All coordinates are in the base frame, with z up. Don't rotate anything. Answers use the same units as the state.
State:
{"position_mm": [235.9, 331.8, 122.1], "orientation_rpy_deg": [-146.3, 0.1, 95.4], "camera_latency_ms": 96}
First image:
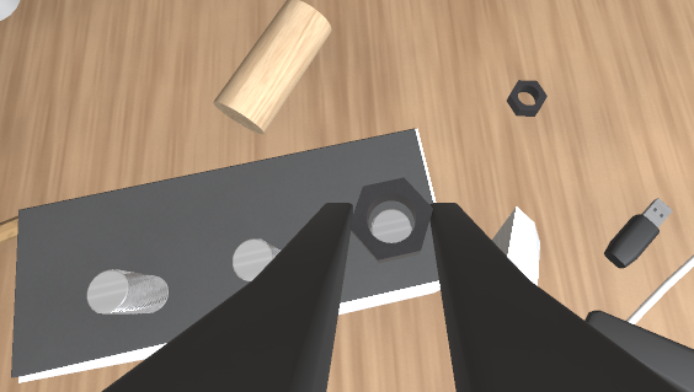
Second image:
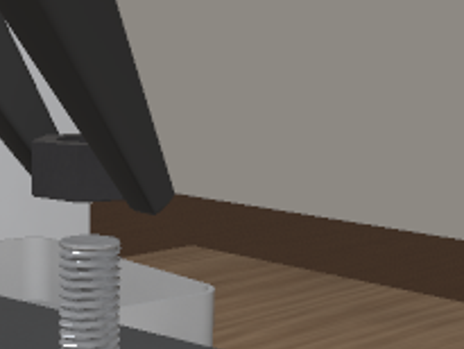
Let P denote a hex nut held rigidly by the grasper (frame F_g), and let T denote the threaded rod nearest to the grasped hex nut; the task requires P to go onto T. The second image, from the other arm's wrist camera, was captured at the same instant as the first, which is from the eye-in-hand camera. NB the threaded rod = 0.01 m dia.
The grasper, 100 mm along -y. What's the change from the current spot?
[0.0, -100.0, 0.0]
